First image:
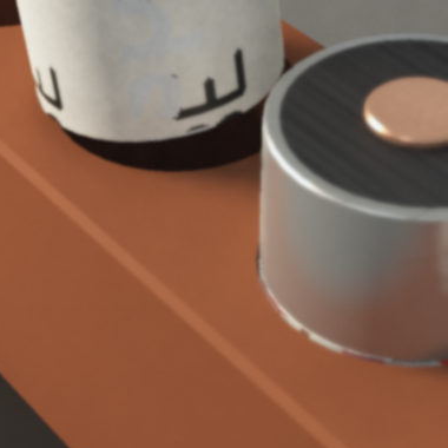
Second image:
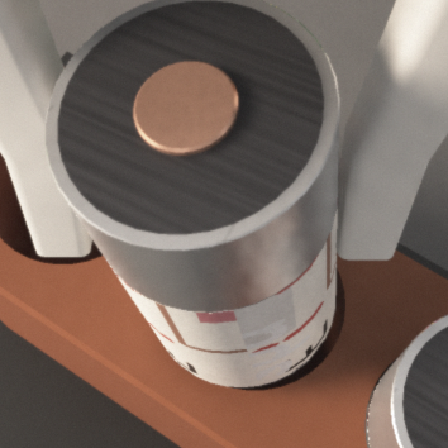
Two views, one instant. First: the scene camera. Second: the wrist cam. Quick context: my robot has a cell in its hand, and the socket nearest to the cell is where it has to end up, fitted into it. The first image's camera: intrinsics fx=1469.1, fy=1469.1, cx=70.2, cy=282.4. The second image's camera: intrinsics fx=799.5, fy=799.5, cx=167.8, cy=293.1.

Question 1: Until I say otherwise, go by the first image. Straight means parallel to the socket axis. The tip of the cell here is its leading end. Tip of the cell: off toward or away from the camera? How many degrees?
Toward, 3.9°
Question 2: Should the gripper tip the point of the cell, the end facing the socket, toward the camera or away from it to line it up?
Away from it
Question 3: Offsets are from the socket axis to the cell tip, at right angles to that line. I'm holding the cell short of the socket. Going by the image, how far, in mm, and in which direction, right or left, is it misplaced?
2.2 mm, left
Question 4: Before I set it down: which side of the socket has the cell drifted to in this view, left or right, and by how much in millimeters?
Left, 2.2 millimeters
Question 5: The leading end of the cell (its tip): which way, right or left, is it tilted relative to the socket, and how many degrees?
Right, 6.3°
